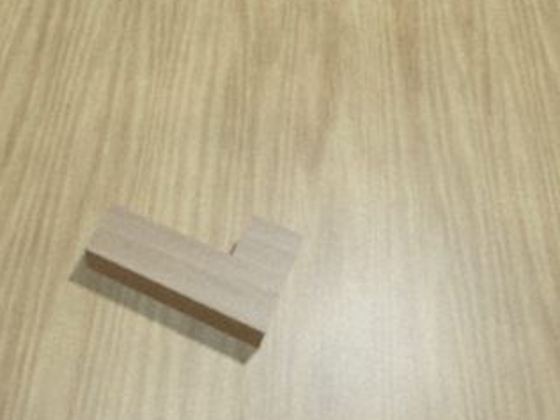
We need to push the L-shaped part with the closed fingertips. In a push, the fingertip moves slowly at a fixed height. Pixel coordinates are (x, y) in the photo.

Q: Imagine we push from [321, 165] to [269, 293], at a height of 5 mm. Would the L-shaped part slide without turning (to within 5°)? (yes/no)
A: no
